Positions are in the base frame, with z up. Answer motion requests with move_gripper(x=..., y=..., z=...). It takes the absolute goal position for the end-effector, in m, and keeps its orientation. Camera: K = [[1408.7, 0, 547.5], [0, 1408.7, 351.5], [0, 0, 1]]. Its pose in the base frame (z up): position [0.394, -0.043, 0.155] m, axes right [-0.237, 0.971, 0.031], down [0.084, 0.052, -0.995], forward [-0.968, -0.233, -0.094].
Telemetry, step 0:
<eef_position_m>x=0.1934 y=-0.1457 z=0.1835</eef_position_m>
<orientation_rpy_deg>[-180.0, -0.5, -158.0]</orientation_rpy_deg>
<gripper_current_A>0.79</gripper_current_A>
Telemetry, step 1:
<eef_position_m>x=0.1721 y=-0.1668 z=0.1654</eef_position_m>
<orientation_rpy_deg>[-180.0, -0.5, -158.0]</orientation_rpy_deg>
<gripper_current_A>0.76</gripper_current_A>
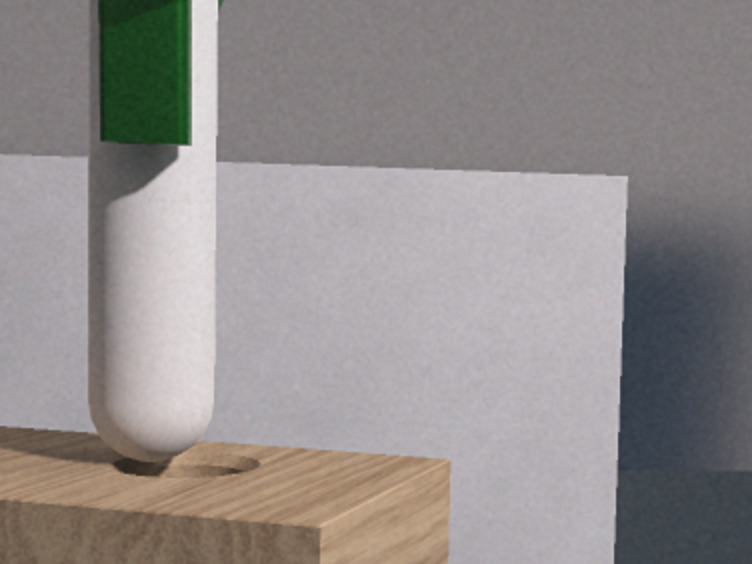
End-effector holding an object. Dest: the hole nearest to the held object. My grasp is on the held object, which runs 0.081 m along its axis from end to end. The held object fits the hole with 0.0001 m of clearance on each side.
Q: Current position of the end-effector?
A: x=0.1721 y=-0.1668 z=0.1654
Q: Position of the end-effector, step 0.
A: x=0.1934 y=-0.1457 z=0.1835
